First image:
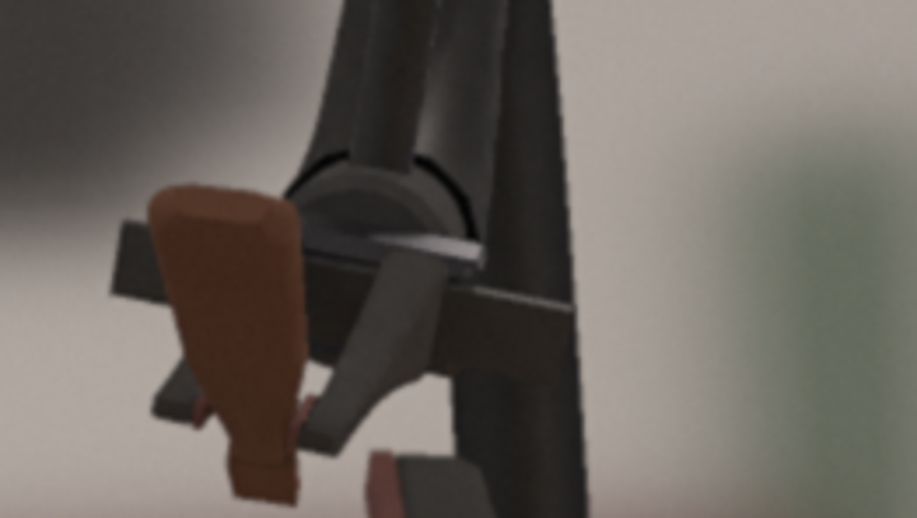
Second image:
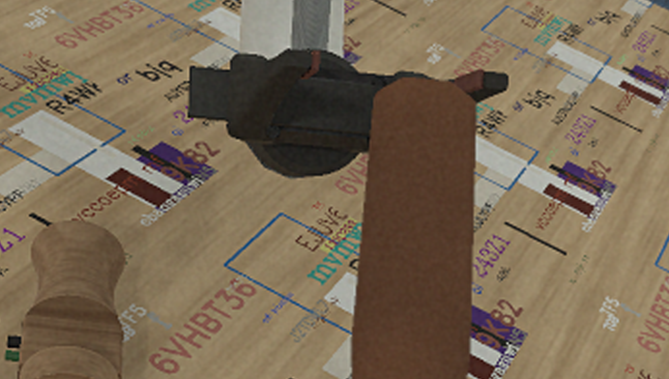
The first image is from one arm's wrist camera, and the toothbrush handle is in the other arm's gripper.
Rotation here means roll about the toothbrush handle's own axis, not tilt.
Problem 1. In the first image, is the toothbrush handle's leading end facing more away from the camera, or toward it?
Toward
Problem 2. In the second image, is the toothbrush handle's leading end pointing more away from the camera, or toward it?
Away
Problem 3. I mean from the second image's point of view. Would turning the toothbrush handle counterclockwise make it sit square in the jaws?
Yes
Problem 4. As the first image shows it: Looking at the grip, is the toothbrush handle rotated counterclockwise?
Yes
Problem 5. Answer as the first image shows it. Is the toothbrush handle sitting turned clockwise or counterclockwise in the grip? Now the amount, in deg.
Counterclockwise, 5°
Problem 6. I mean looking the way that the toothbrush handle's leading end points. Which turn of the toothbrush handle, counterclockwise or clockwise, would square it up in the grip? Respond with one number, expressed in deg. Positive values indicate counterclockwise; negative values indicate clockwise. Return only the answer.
5
